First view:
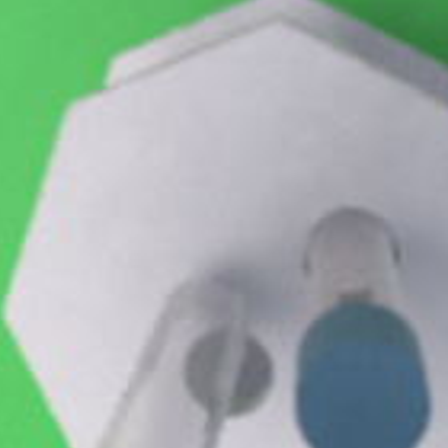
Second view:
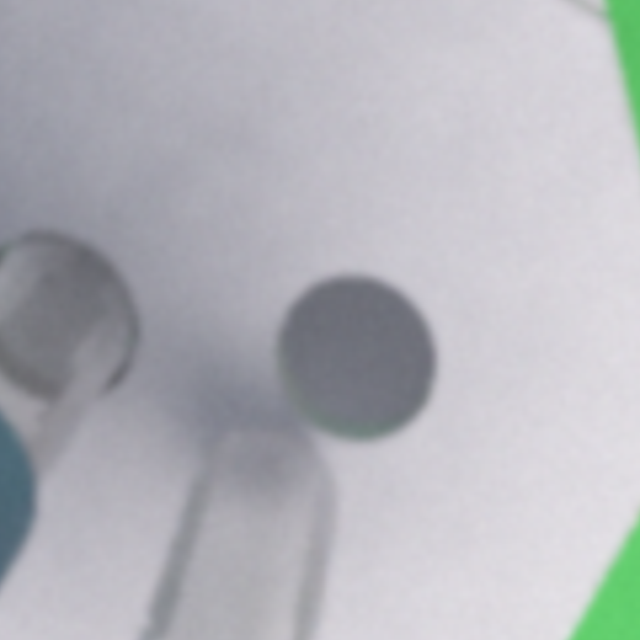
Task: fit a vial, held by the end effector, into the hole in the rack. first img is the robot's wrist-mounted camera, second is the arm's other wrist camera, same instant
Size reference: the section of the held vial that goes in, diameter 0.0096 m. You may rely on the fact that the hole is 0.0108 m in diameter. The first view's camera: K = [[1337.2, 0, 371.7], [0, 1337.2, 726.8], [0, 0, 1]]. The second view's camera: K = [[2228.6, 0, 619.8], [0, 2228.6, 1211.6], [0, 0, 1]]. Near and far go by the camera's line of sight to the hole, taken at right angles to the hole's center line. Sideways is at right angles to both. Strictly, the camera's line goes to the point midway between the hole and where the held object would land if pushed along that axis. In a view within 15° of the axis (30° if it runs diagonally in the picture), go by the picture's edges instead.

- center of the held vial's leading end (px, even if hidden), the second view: (266, 495)
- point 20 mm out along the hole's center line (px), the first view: (218, 436)
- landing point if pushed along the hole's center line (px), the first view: (211, 299)
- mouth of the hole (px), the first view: (229, 373)
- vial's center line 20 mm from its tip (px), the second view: (238, 607)
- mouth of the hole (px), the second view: (356, 360)
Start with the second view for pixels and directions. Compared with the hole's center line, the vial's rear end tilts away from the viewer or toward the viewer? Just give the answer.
away
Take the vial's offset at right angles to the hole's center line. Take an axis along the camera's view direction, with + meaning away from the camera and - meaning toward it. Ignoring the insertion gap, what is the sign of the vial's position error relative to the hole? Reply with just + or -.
+
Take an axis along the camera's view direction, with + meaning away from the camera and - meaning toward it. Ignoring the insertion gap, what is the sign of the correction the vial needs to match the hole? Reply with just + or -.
-
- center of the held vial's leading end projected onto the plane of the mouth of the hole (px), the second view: (277, 463)
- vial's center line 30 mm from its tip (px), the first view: (172, 411)
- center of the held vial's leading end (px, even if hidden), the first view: (207, 318)
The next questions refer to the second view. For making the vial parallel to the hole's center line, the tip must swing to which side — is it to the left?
no
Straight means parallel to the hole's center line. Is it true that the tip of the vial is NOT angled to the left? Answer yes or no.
no
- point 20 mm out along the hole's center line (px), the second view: (334, 440)
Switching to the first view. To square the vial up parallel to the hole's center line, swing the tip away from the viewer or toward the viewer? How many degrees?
0 degrees
